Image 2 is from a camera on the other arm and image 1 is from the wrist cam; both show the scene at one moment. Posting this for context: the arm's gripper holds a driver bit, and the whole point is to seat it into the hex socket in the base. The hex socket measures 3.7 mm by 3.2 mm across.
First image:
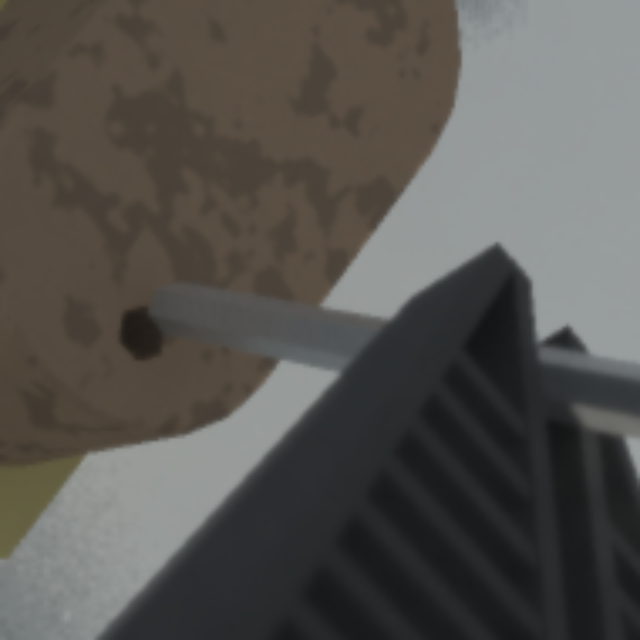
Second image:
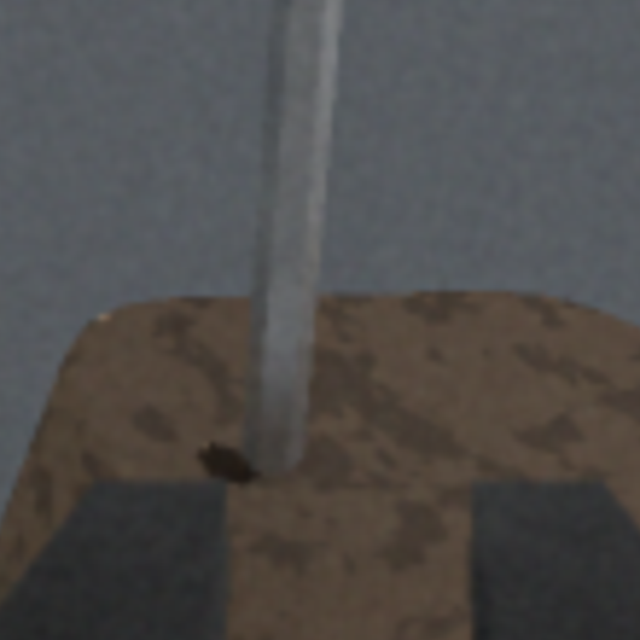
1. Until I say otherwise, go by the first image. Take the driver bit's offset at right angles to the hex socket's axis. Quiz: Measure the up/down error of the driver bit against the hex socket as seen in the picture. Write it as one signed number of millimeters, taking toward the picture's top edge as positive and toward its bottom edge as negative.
+1.1 mm
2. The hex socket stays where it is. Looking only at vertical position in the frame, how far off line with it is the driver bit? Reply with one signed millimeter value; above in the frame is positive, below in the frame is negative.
+1.1 mm
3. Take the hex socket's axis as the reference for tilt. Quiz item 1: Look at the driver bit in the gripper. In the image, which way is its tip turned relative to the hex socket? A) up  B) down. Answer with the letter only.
A
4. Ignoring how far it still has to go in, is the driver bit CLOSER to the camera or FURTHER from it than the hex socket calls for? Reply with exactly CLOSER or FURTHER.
FURTHER
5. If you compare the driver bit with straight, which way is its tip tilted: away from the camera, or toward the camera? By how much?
Away from the camera, 16 degrees
